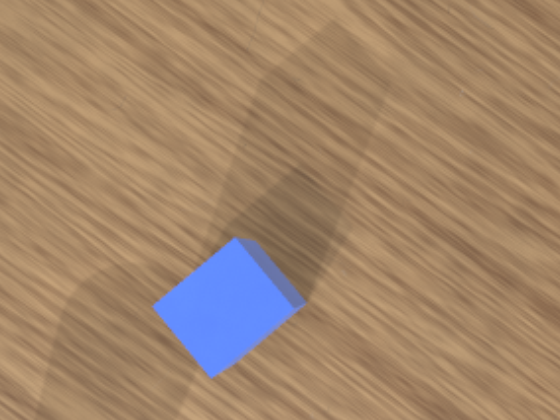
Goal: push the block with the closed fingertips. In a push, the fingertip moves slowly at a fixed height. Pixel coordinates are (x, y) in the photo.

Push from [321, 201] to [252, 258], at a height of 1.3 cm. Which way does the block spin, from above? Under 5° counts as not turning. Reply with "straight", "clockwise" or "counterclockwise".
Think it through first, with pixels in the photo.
In the photo, it goes mostly left.
The center of mass is at [234, 304]. Projected to the push's height, it's at [241, 303].
The push's line passes above the center of mass.
Pushing left, above the center of mass, turns it counterclockwise.
Answer: counterclockwise
